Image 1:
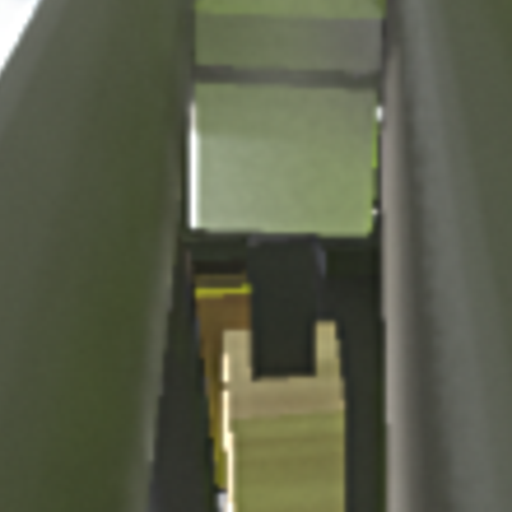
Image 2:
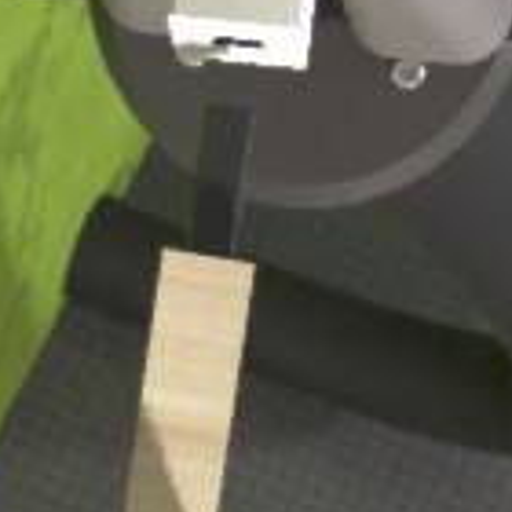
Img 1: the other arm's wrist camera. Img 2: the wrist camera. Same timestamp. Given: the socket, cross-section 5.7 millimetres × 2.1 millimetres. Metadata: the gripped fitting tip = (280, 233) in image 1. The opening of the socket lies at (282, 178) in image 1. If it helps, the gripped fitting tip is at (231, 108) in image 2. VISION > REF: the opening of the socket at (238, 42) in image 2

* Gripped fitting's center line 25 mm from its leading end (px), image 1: (284, 467)
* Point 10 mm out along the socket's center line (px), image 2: (226, 149)
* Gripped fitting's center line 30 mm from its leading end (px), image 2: (183, 430)
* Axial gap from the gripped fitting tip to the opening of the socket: 6.2 mm
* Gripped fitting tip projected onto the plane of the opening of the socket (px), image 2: (238, 42)
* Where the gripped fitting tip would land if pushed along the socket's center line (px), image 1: (282, 178)
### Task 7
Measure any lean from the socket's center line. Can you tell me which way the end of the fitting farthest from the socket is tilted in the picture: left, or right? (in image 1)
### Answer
Right
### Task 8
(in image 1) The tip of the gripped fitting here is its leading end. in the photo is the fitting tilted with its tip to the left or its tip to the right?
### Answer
left
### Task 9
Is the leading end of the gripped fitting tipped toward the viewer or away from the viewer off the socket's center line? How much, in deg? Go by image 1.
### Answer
Away, 6°
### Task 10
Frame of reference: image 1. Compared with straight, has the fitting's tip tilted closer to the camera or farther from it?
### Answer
Farther from the camera.
